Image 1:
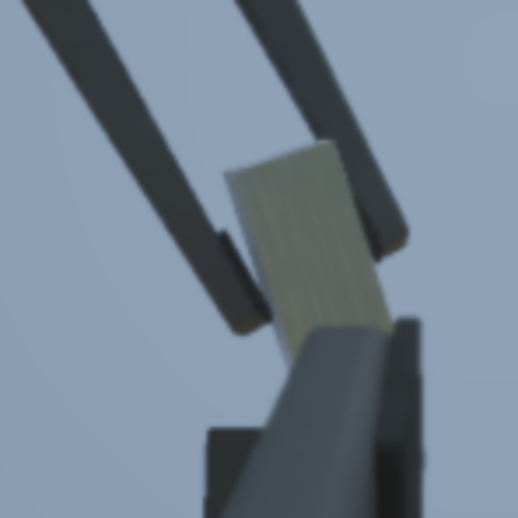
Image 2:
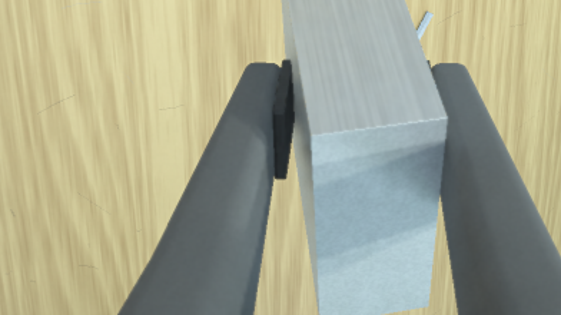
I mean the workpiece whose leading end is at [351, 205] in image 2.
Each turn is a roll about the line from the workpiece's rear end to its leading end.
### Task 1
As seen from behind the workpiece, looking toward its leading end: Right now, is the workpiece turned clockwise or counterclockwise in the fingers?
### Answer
counterclockwise
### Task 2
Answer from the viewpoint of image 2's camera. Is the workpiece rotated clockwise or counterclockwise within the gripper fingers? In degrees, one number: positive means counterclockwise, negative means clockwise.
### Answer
+10
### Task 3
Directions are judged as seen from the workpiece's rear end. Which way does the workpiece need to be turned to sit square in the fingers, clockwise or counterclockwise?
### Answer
clockwise
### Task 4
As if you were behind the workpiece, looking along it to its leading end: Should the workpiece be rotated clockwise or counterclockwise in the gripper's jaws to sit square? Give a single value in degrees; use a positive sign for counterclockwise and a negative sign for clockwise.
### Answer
-10
